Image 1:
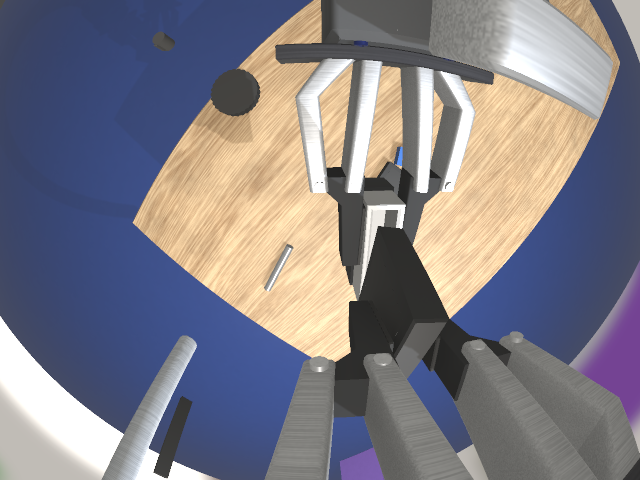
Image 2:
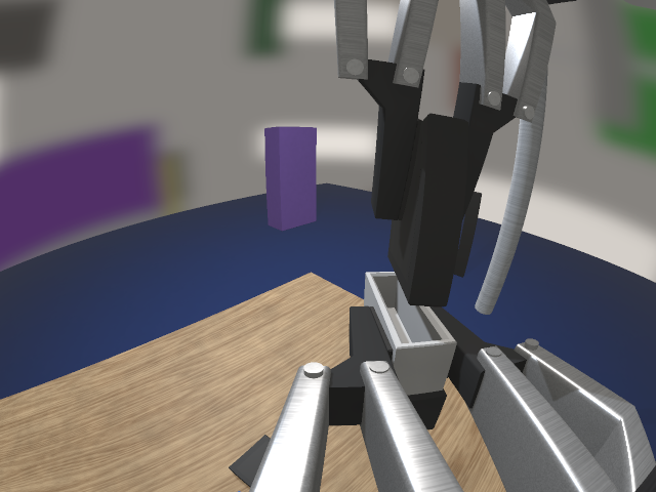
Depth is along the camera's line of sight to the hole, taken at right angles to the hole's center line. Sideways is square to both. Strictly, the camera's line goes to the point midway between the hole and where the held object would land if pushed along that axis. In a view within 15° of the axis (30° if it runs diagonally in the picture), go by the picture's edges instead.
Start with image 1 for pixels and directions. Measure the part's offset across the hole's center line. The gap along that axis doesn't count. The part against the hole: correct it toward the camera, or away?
toward the camera

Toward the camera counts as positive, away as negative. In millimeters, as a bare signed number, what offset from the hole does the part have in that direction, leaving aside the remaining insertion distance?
-1.0

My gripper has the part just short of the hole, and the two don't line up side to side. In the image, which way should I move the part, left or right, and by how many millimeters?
Right, 4.8 mm

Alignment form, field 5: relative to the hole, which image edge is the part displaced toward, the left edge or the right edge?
Left edge

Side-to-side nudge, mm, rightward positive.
4.8 mm

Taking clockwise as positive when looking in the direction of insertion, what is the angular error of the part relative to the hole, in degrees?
7°

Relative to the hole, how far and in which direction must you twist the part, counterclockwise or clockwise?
Twist it 7° counterclockwise.

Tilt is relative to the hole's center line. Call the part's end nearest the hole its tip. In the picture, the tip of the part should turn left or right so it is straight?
left

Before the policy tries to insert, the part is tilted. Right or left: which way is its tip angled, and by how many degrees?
Right, 4 degrees

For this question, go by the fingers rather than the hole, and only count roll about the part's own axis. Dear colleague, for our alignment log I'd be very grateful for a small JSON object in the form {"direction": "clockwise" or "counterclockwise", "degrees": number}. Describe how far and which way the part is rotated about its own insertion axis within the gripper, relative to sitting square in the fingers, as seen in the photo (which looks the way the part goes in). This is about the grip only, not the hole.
{"direction": "clockwise", "degrees": 7}

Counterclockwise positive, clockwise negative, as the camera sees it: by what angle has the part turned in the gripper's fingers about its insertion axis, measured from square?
-7°

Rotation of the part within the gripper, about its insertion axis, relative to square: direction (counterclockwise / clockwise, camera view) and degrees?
clockwise, 7°
